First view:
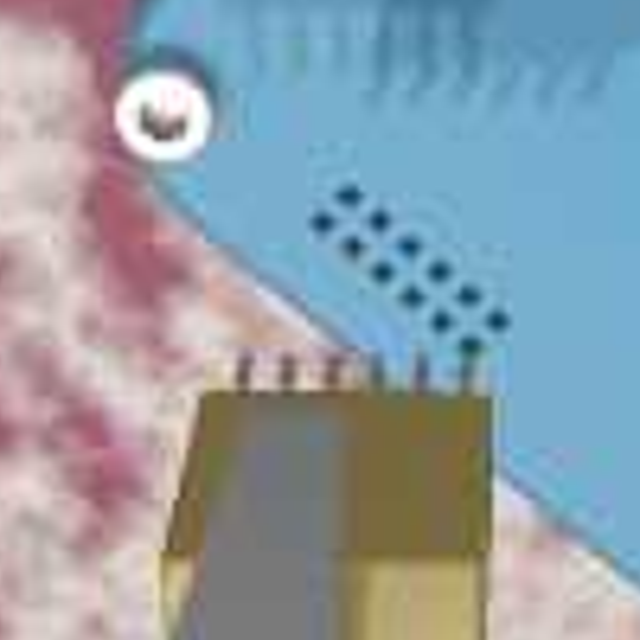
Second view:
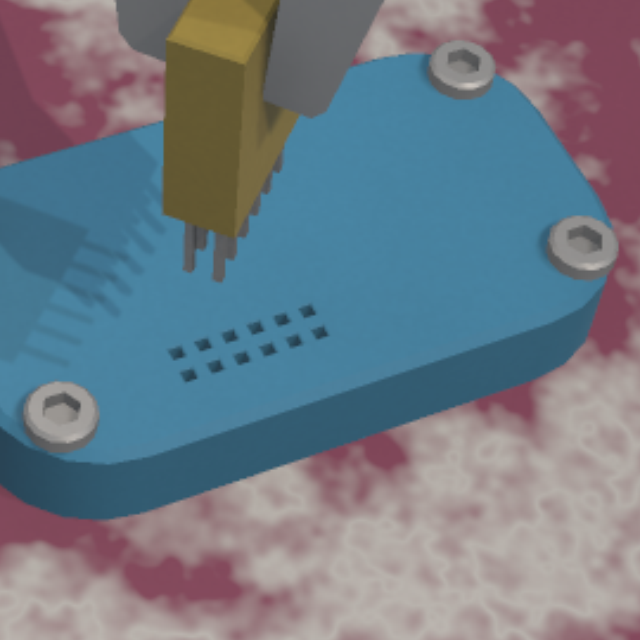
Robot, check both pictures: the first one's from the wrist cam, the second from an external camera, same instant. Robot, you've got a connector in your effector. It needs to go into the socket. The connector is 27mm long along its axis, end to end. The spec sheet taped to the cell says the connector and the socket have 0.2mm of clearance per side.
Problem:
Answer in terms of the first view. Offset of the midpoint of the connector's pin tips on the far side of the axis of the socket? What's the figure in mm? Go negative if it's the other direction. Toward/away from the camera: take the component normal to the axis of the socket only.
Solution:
-2
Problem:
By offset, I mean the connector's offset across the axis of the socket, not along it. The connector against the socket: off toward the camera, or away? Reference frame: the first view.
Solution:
toward the camera
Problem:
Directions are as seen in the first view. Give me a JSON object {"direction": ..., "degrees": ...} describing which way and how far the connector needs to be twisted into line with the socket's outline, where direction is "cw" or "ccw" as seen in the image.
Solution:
{"direction": "cw", "degrees": 43}
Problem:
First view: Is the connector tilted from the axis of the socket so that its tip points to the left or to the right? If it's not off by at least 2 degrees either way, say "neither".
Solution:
neither
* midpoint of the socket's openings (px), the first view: (411, 272)
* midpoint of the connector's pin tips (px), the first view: (357, 380)
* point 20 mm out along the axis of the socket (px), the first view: (398, 425)
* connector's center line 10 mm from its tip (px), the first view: (345, 457)
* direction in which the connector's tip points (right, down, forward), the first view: [0.02, -0.50, 0.86]
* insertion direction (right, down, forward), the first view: [0.01, -0.54, 0.84]
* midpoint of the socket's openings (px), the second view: (248, 341)
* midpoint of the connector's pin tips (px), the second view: (233, 217)
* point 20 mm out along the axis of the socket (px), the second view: (271, 195)
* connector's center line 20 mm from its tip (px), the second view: (243, 46)
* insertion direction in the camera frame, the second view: [-0.07, 0.62, 0.78]
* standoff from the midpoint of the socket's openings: 19 mm
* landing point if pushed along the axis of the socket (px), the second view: (215, 353)
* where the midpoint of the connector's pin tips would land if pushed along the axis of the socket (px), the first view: (372, 241)
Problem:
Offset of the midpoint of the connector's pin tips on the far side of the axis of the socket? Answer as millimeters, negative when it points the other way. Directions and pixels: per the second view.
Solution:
-2
